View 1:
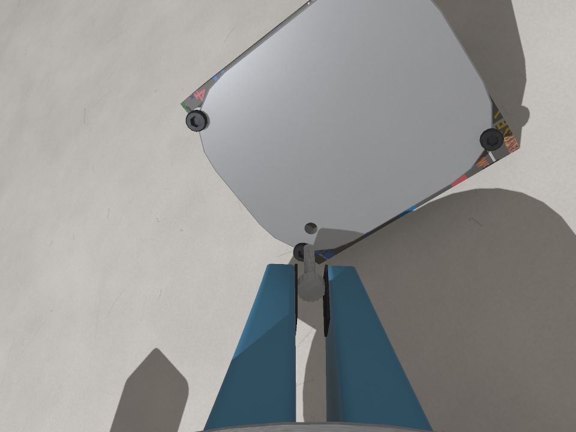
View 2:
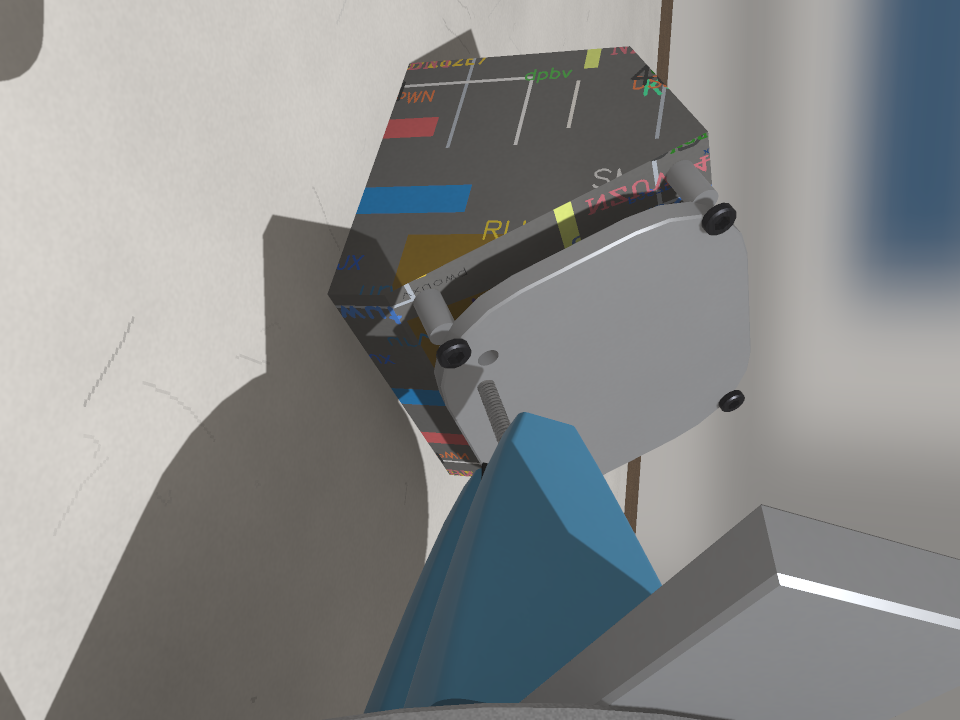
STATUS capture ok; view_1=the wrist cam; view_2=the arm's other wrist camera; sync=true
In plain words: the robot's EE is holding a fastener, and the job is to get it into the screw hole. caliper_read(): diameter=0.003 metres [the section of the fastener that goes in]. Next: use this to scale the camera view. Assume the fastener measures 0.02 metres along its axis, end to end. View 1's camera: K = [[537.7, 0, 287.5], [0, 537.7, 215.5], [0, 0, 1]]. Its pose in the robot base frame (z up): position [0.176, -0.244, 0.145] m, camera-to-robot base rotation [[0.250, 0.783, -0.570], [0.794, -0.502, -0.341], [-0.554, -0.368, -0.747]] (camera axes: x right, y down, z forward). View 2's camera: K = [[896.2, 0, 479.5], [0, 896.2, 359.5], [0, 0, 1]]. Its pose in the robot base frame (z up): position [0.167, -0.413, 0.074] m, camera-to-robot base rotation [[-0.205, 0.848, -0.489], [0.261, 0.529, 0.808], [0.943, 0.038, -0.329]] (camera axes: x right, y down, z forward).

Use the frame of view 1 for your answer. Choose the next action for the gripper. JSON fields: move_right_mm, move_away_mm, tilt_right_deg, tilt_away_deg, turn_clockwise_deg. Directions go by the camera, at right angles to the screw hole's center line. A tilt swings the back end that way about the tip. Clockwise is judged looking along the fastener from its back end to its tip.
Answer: {"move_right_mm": -0.2, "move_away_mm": -3.1, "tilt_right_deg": -6, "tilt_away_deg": -1, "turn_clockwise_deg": 0}
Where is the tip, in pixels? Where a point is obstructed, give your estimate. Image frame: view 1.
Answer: [308, 248]
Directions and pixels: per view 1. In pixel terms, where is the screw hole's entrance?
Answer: [310, 228]
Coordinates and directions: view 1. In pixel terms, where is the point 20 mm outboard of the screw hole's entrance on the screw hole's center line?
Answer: [305, 264]
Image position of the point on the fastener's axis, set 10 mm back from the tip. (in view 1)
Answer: [309, 268]
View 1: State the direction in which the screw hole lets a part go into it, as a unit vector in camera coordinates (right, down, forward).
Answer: [0.11, -0.43, 0.89]
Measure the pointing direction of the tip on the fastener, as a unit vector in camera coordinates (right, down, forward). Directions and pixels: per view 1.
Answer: [0.01, -0.47, 0.88]
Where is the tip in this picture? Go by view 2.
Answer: [485, 384]
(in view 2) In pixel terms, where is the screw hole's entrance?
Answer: [488, 357]
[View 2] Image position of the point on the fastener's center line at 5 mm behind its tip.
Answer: [495, 410]
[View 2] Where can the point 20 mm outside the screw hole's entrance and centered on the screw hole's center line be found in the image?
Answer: [537, 451]
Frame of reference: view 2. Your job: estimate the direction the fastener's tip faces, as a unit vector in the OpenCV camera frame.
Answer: [-0.30, -0.79, 0.54]
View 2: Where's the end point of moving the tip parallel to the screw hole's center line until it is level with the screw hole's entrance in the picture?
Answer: [472, 358]
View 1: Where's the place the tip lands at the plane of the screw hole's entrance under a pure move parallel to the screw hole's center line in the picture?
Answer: [310, 238]
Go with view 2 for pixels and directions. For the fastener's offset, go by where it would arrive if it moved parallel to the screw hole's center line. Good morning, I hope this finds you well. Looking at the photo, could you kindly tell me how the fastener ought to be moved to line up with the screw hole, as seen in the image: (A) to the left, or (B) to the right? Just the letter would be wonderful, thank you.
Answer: B
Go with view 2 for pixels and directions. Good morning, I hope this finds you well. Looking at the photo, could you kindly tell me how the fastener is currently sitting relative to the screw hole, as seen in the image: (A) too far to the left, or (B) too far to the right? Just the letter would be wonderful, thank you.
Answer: A
